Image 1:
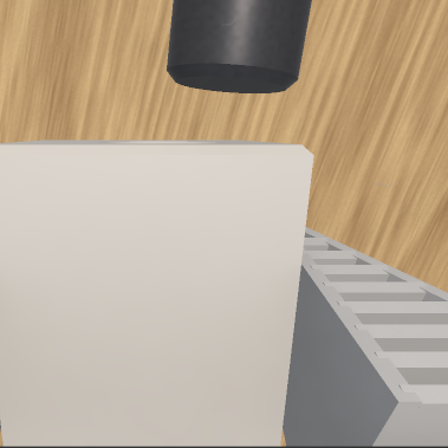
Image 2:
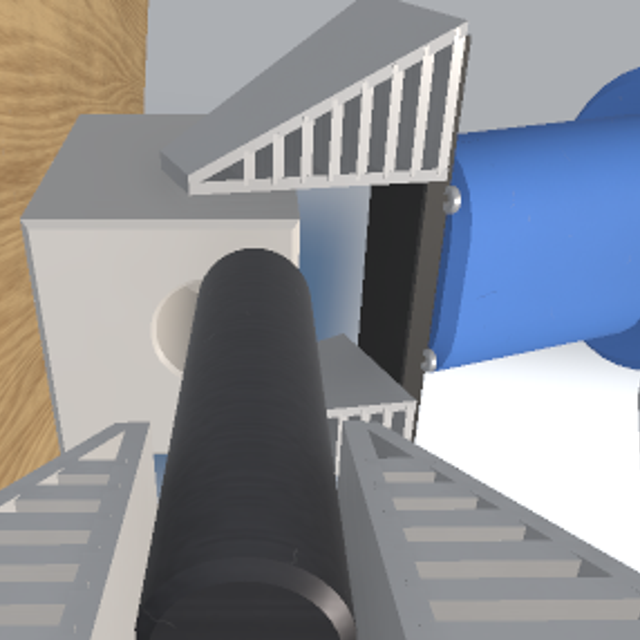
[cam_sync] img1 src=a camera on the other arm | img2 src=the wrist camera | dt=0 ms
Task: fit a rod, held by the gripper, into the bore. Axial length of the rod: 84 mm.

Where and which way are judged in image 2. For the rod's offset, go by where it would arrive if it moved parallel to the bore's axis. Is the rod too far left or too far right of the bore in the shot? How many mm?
Right, 7 mm
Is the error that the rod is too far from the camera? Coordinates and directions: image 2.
No
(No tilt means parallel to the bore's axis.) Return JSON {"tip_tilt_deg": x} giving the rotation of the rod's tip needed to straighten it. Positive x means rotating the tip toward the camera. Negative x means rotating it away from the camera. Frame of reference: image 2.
{"tip_tilt_deg": 5}
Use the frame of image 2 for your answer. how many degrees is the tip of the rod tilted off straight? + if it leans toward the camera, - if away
-5°
